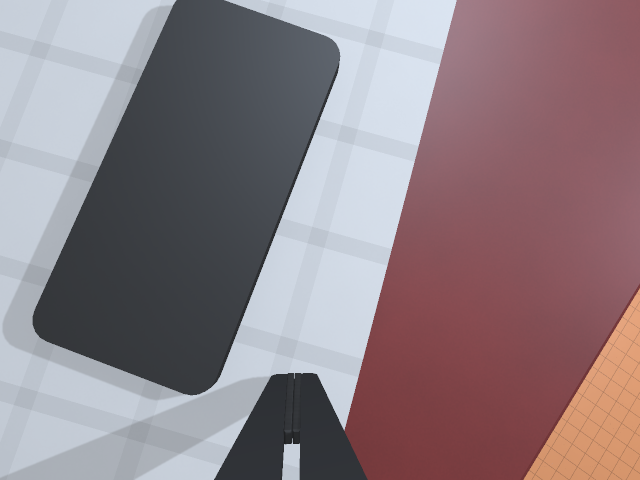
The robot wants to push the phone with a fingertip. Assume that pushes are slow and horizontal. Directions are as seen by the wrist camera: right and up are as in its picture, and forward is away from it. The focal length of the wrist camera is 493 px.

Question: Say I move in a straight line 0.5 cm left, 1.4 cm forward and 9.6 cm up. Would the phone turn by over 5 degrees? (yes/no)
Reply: yes

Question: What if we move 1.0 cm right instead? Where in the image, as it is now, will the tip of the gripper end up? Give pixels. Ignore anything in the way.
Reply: (322, 378)
